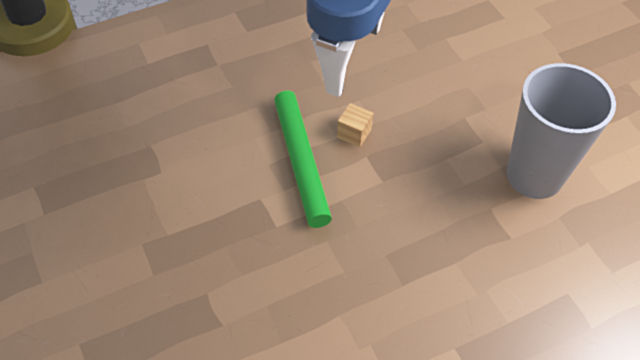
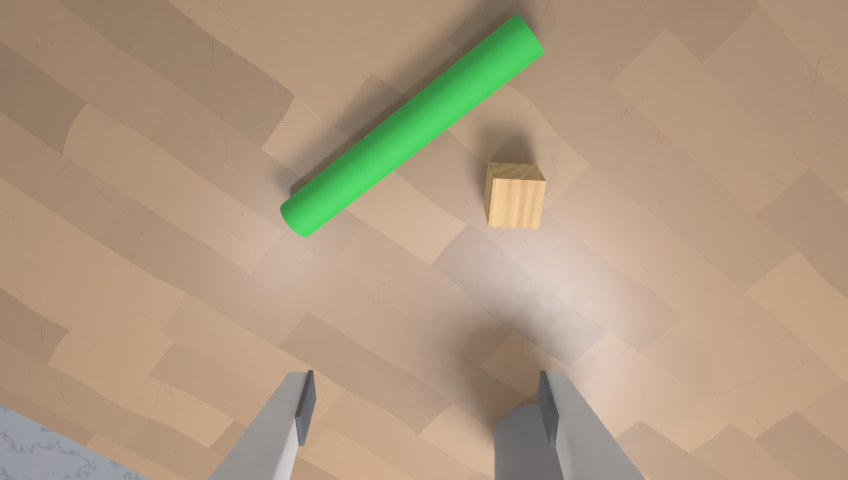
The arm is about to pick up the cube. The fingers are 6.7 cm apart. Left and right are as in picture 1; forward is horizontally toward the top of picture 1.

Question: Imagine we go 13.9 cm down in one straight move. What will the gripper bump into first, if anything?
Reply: The cube
